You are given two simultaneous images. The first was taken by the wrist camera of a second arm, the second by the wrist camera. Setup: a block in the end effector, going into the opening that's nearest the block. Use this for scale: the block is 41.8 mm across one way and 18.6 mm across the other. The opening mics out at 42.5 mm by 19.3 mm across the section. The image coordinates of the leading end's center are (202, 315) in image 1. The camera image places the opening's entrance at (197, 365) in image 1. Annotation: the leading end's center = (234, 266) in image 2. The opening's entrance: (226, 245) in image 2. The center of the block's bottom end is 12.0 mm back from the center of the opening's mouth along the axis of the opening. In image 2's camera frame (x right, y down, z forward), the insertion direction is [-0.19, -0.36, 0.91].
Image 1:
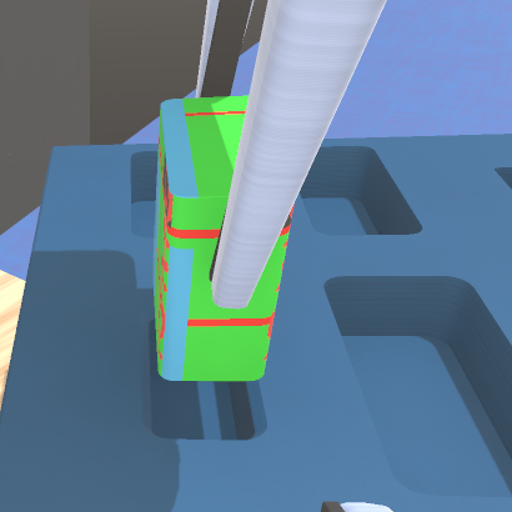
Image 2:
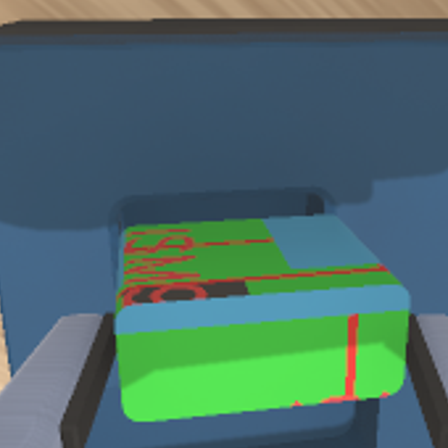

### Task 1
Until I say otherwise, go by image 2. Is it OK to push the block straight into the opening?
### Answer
Yes. It's lined up and straight, so slide it straight in.
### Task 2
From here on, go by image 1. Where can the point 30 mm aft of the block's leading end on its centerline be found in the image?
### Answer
(218, 166)
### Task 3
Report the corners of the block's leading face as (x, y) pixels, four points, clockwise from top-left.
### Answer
(152, 263), (239, 261), (266, 381), (158, 381)
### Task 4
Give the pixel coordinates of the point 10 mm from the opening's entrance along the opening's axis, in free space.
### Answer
(202, 324)
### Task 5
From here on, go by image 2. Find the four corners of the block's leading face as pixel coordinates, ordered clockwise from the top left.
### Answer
(118, 226), (343, 213), (339, 302), (126, 319)
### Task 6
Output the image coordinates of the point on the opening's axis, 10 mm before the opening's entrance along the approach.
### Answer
(233, 263)
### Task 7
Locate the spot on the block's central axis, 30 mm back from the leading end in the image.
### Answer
(262, 339)
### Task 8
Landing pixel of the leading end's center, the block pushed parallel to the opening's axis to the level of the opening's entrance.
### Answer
(226, 245)
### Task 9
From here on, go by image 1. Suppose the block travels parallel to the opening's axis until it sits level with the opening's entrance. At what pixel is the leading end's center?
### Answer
(197, 365)
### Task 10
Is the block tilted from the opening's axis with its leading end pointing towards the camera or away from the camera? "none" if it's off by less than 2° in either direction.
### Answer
none
